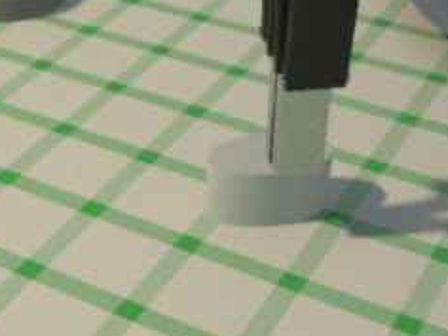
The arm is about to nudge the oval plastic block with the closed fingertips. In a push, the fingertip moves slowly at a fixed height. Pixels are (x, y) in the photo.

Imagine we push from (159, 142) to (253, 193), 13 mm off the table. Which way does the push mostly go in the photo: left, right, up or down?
right

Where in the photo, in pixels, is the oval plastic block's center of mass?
(268, 179)

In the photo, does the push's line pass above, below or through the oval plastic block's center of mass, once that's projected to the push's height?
Below it

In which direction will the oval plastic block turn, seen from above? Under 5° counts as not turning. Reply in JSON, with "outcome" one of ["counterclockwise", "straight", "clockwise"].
{"outcome": "counterclockwise"}
